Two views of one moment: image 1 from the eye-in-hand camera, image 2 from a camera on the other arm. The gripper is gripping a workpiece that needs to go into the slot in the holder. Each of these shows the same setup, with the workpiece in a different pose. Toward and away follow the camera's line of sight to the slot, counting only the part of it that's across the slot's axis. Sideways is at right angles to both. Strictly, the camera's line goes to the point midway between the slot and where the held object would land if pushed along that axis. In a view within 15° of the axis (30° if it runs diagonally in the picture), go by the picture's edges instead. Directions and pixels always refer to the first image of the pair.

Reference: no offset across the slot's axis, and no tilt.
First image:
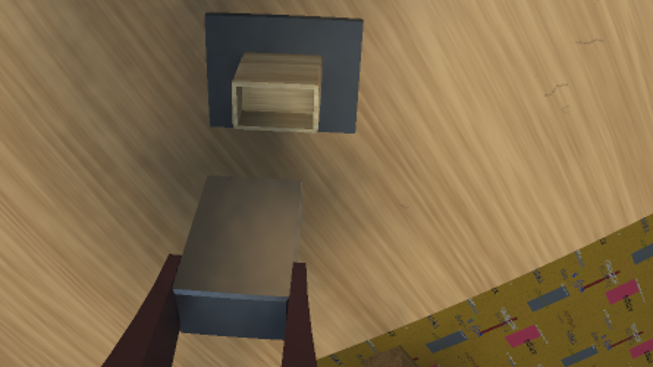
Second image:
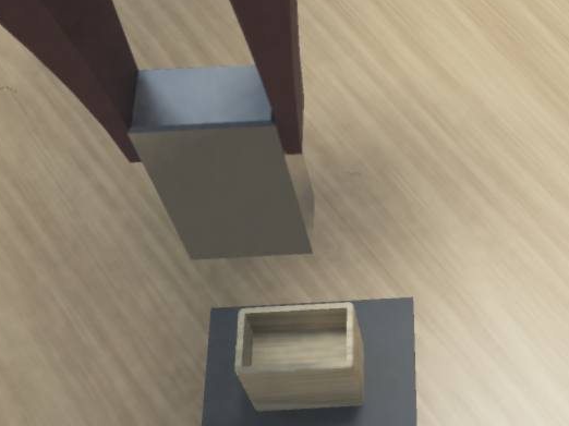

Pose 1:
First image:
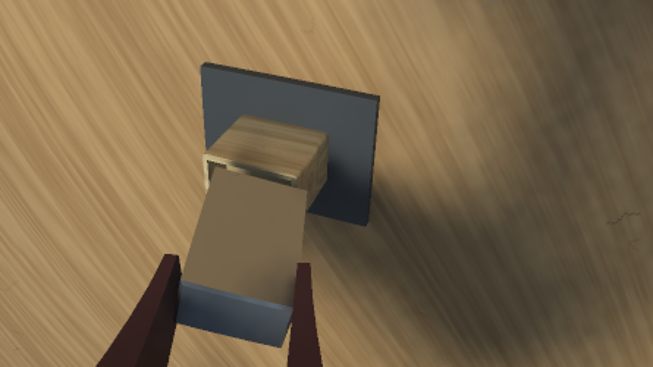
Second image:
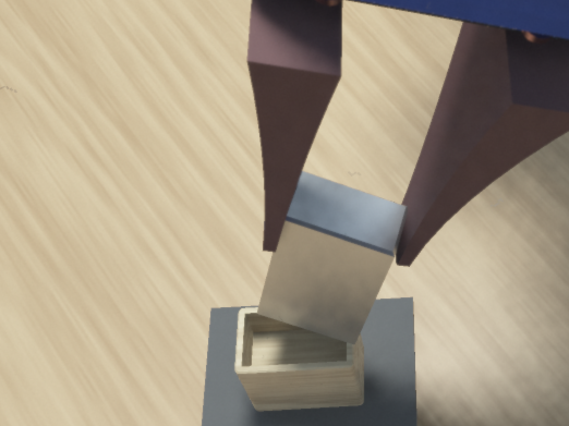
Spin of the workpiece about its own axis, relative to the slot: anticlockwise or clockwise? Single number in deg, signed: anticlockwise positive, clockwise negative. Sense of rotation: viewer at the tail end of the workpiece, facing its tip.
-15
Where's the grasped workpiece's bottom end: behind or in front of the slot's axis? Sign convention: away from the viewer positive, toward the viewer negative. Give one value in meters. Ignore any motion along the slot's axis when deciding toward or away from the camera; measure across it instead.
-0.0068
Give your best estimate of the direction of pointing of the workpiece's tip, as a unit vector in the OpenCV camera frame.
[-0.03, -0.52, 0.85]

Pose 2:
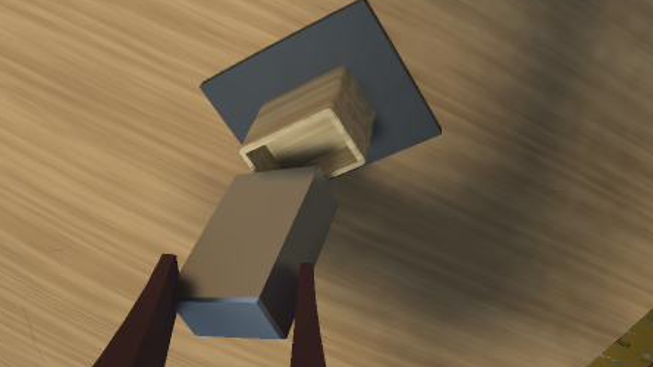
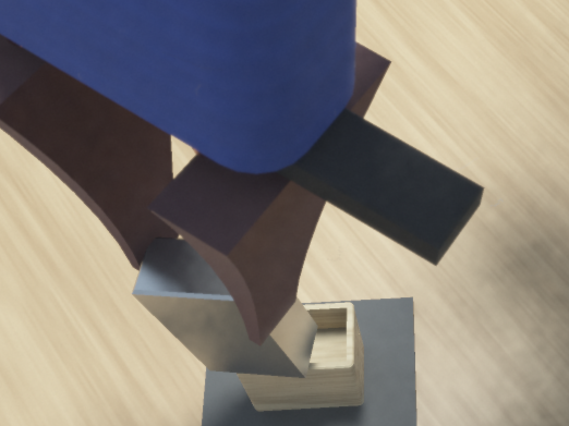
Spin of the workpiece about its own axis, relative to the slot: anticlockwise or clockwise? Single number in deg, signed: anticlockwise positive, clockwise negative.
-12
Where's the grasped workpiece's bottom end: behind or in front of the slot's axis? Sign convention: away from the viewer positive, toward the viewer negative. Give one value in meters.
0.0083
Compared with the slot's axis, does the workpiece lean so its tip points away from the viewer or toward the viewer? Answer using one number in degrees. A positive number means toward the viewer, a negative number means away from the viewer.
7
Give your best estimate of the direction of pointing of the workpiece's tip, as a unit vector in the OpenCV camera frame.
[0.23, -0.60, 0.76]

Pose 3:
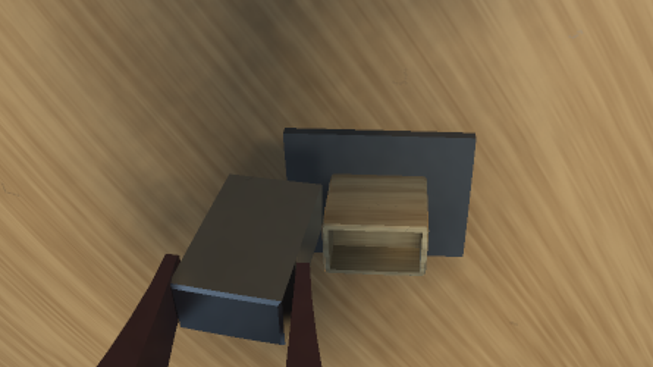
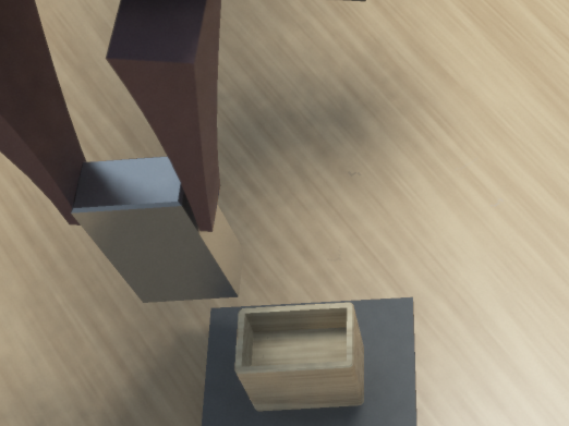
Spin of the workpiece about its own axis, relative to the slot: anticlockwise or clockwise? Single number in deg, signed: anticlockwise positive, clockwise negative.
-2
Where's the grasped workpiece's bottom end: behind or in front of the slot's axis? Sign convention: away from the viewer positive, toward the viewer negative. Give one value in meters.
-0.0136
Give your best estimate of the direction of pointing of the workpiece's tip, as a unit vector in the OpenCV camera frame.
[0.13, -0.51, 0.85]

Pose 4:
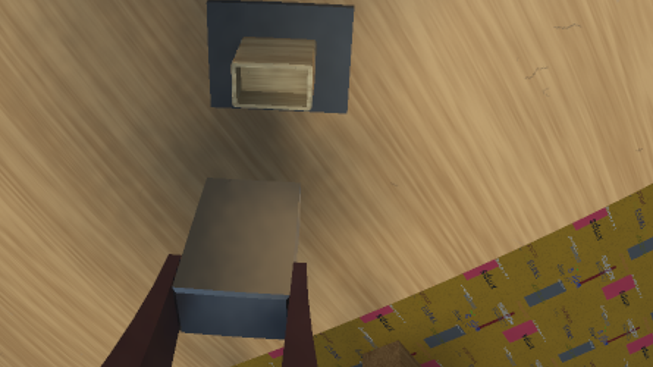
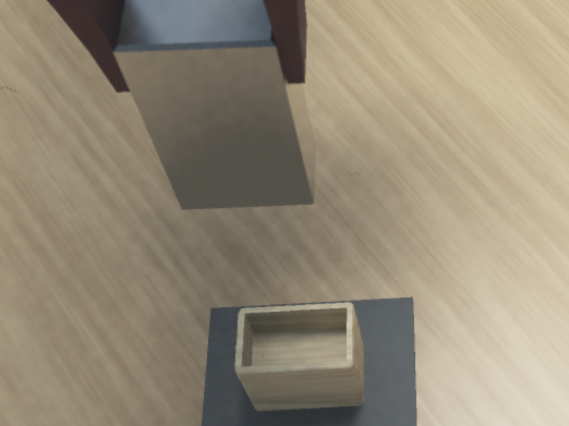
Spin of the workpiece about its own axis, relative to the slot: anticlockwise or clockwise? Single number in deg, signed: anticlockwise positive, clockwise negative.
0
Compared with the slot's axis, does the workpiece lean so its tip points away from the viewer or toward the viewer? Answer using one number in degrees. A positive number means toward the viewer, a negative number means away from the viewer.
-2
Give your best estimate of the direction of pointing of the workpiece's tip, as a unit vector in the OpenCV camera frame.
[-0.04, -0.50, 0.87]

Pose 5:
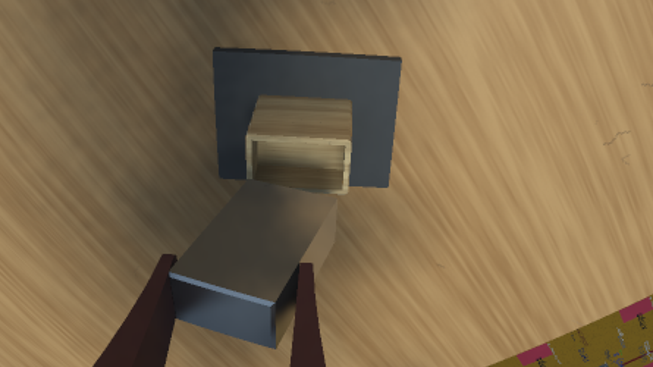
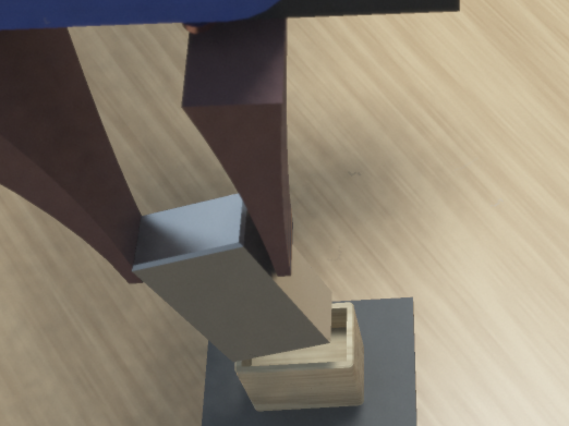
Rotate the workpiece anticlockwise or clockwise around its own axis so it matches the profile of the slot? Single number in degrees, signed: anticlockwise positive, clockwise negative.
0
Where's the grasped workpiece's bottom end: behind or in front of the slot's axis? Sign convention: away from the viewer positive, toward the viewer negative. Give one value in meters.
0.0047
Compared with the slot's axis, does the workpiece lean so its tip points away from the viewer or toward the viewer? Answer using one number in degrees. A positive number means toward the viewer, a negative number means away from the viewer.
-1
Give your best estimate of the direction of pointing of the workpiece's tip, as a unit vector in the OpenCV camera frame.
[0.25, -0.43, 0.87]
